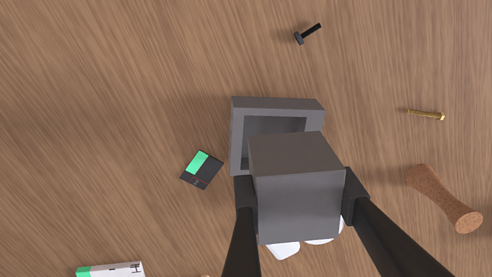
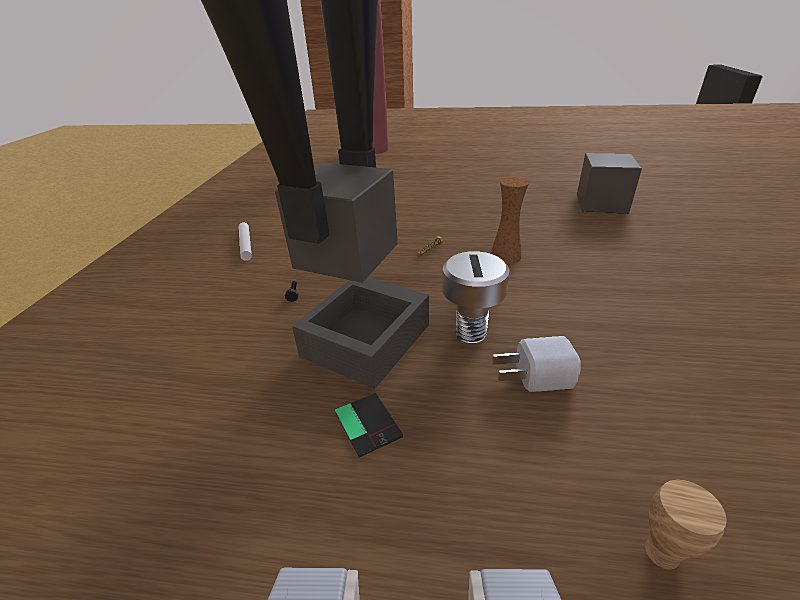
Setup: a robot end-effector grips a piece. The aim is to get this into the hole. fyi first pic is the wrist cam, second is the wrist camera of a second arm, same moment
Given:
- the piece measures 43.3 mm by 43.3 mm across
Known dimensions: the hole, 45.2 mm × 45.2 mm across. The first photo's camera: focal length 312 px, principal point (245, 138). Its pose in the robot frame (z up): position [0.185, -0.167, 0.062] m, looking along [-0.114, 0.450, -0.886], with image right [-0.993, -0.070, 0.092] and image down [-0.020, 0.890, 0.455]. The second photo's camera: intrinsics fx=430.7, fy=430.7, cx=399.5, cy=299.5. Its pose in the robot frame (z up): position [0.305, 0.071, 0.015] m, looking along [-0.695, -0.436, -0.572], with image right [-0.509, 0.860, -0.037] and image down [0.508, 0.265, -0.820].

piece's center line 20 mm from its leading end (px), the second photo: (342, 224)
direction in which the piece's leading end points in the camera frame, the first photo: [-0.08, -0.45, 0.89]
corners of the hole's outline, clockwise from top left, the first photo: (244, 115), (306, 117), (297, 170), (240, 169)
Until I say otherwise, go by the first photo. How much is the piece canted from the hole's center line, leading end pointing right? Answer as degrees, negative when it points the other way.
1
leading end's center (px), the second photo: (347, 256)
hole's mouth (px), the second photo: (361, 311)
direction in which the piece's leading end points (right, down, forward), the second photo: [0.05, 0.81, 0.58]
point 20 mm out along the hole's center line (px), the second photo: (357, 284)
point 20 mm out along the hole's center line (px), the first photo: (277, 158)
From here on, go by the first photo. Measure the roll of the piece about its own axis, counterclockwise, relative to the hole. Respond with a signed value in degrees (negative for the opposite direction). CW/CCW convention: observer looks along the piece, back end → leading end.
7
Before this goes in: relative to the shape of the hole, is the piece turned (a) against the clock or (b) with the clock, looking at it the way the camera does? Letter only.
a
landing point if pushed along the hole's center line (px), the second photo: (353, 309)
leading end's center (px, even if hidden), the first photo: (283, 163)
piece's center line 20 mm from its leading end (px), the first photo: (289, 182)
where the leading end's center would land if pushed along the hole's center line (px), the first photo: (273, 137)
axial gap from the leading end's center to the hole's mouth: 36.6 mm
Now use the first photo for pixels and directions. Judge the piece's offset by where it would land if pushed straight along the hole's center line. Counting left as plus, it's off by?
-2.4 mm
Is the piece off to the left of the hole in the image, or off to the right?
It's off to the right.
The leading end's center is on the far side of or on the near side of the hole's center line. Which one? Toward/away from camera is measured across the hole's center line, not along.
near side
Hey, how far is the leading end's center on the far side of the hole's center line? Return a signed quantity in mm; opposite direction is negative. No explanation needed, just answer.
-5.2
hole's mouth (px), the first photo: (272, 144)
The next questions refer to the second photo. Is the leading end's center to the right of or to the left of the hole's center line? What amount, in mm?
4.4 mm left
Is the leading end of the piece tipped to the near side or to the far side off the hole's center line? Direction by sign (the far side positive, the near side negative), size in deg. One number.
0
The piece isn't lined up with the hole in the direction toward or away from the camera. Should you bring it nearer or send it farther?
Nearer
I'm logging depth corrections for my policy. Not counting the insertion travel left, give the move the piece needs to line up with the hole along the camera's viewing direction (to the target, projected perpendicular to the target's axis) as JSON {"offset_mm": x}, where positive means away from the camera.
{"offset_mm": -3.7}
